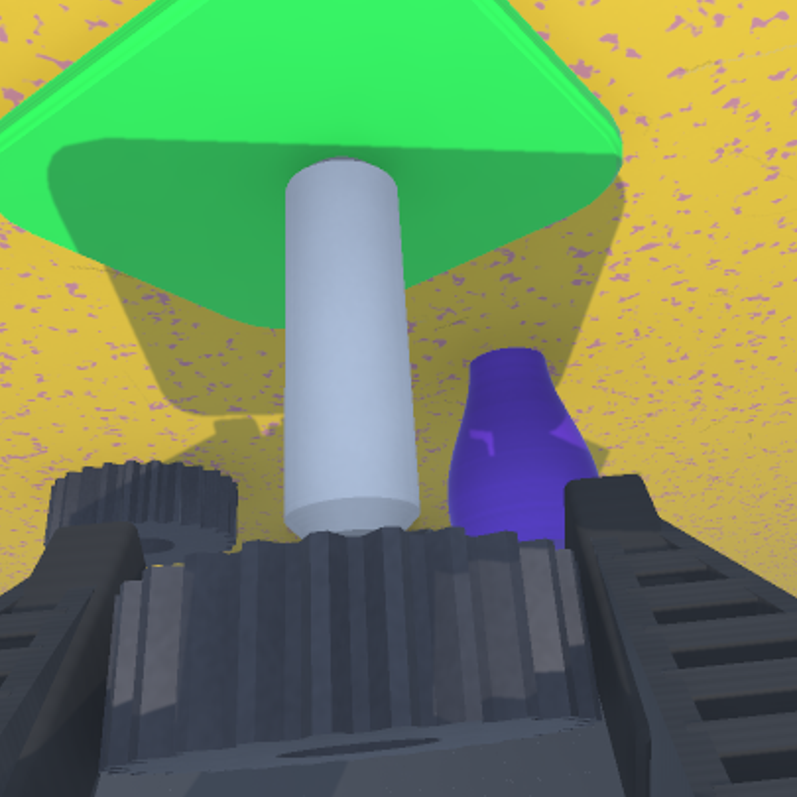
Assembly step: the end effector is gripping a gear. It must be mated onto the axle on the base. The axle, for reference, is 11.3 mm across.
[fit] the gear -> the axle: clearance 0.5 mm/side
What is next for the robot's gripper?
It's lined up and straight, so guide it straight on.
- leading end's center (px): [354, 588]
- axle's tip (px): [353, 541]
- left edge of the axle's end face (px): [309, 544]
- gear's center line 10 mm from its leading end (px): [359, 726]
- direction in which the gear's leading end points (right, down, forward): [-0.10, -0.86, 0.50]
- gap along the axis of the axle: 3.7 mm
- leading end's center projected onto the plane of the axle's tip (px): [353, 541]
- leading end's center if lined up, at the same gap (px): [355, 588]
